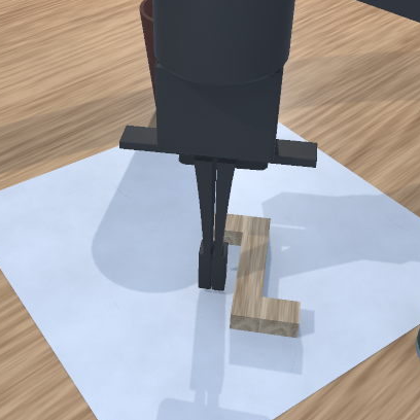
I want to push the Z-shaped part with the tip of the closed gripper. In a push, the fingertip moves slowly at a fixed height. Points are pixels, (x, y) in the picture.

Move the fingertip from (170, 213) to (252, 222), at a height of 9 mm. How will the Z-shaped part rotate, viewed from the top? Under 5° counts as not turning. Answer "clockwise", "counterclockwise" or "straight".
clockwise
